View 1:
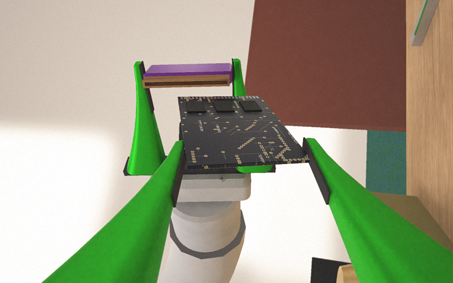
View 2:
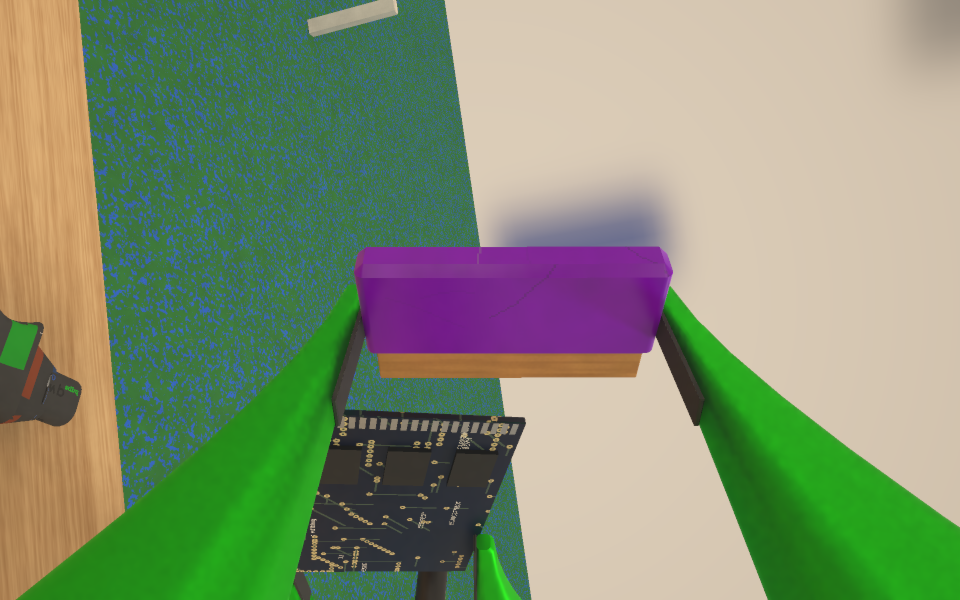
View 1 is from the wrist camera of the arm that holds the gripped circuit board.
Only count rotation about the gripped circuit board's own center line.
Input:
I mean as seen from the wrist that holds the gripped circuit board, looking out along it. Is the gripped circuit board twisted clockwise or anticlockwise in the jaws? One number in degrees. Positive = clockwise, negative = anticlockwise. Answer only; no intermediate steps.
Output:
5
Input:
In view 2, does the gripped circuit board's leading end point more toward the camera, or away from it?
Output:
Toward
